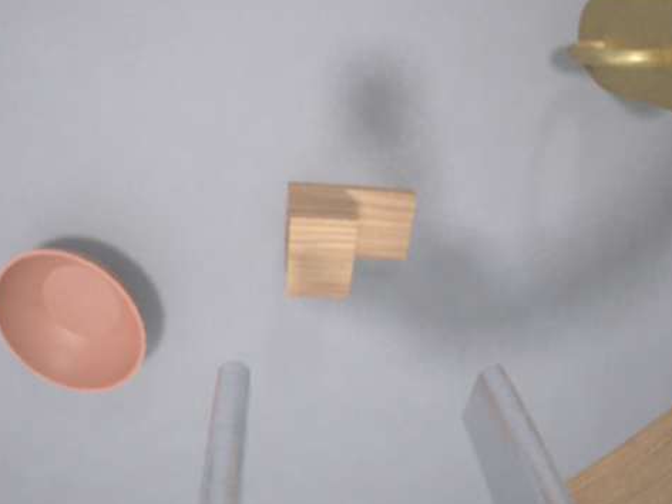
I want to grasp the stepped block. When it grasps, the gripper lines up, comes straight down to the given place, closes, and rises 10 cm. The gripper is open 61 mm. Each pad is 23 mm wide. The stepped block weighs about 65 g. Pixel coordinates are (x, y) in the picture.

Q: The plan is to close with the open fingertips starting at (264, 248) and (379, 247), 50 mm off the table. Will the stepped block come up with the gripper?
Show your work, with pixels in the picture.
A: Way in: clear.
The fingers overlap it by 10 mm from their tips.
Width at the pads: 33 mm
Once gripped, the pads press on it head-on.
Weight: about 65 g
Center of mass: (327, 233), 8 mm horizontally from the middle of where it's gripped
The pads can hold that.
Answer: Yes
